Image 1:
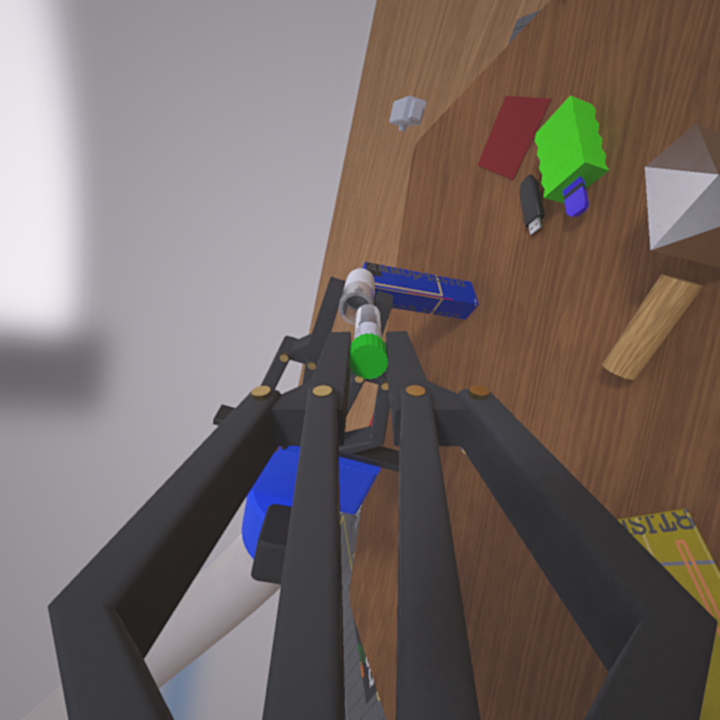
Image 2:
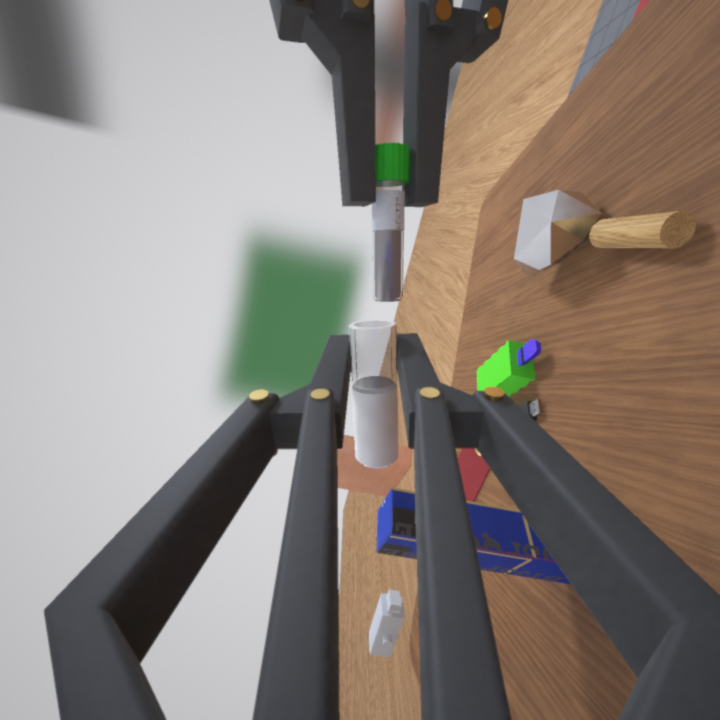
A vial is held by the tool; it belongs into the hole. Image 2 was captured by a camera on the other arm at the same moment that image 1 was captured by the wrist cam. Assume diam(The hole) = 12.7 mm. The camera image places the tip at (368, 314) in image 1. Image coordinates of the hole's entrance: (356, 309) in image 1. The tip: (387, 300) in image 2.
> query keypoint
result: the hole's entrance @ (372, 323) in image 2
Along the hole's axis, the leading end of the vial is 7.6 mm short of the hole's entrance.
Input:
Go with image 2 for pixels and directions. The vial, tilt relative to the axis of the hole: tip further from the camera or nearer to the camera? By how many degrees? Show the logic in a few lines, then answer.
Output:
Tip at (387, 300)
30 mm back along its center line: (388, 204)
If it were straight, that would be at (385, 204)
The difference has a component of 0.1 px nearer to the camera
At about 0.46 px/mm, that's 0.1 / 0.46 = 0.2 mm
Its tail end leans asin(0.2 / 30) = 0° that way
Final answer: 0 deg

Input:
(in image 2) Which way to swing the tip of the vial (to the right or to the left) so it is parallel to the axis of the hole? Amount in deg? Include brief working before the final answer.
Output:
Tip at (387, 300)
30 mm back along its center line: (388, 204)
If it were straight, that would be at (385, 204)
The difference has a component of 2.4 px to the right
At about 3.2 px/mm, that's 2.4 / 3.2 = 0.7 mm
Its tail end leans asin(0.7 / 30) = 1° that way, so its tip points to the left
Final answer: Right, 1 deg

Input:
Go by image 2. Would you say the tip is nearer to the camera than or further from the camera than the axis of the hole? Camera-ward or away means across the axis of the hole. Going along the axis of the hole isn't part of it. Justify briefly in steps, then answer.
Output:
Image 2: tip at (387, 300), hole at (372, 323)
Image 1: tip at (368, 314), hole at (356, 309)
Let g be the gap along the axis, d the offset away from image 2's camera, and s the offset to the right in image 2
s ≈ 5.3 mm
In image 2 it looks 7.8 mm out along the axis: 0.98 g + 0.18 d = 7.8
In image 1 it looks 1.6 mm out along the axis: 0.31 g - 0.94 d + 0.15 s = 1.6
Solving: g = 7.7 mm, d = 1.7 mm
Final answer: Further
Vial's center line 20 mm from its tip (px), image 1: (368, 332)
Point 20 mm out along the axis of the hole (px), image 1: (353, 324)
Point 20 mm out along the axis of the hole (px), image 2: (370, 263)
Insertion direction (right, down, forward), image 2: [0.05, 0.96, 0.28]
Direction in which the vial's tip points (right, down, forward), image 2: [0.02, 0.96, 0.29]
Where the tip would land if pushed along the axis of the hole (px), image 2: (388, 322)
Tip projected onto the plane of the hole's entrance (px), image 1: (368, 309)
